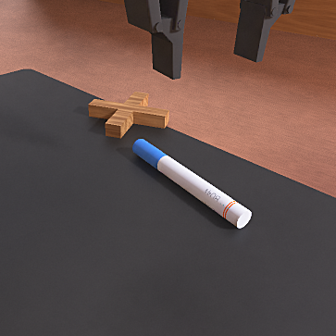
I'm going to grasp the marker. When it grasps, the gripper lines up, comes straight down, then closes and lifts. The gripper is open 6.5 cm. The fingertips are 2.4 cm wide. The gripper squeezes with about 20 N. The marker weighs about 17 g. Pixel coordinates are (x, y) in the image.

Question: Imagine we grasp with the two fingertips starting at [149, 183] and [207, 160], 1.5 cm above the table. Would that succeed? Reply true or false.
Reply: false
